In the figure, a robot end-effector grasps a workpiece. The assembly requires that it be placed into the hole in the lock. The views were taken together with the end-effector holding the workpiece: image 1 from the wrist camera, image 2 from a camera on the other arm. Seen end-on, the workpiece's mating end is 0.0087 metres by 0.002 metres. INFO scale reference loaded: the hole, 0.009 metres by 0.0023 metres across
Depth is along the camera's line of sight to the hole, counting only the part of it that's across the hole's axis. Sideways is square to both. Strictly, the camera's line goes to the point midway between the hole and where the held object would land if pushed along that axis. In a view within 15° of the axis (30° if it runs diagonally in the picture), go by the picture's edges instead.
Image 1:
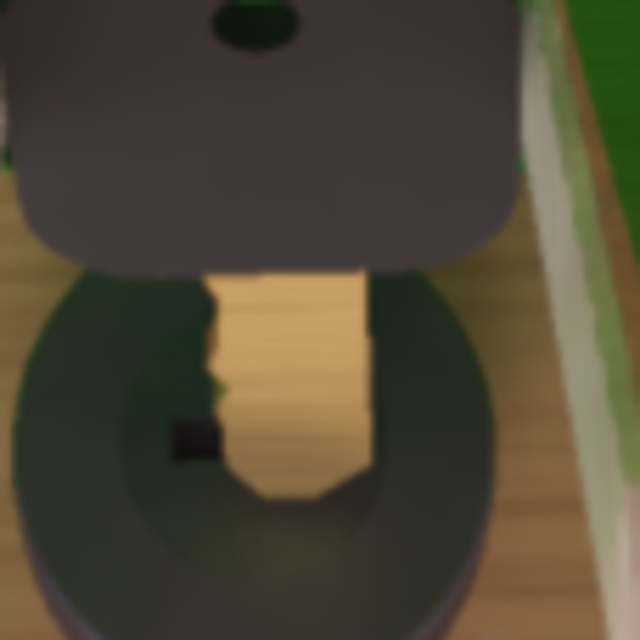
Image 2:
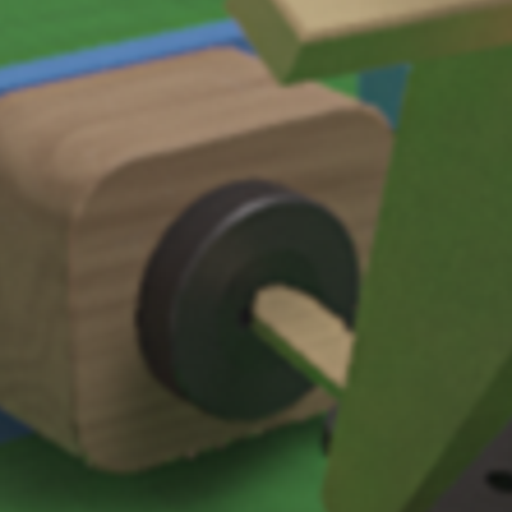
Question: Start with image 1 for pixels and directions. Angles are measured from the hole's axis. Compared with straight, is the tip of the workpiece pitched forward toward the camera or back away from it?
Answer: The tip is pitched forward toward the camera.
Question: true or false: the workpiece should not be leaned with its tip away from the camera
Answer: false
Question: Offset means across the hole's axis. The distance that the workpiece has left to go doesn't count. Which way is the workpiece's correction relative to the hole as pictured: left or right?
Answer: Left
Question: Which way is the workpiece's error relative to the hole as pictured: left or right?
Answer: Right
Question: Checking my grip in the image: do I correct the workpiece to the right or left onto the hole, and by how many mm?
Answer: Left, 2.0 mm
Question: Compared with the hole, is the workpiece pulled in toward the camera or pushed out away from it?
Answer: Pulled in
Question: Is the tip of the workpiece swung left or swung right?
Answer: It's swung right.
